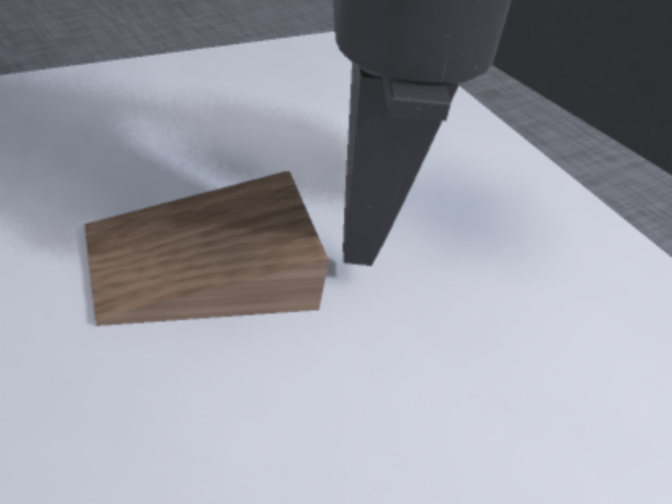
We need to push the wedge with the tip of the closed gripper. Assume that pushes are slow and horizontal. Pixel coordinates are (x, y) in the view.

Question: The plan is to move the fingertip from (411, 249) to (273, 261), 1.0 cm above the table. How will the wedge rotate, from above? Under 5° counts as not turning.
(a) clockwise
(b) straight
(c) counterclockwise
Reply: a
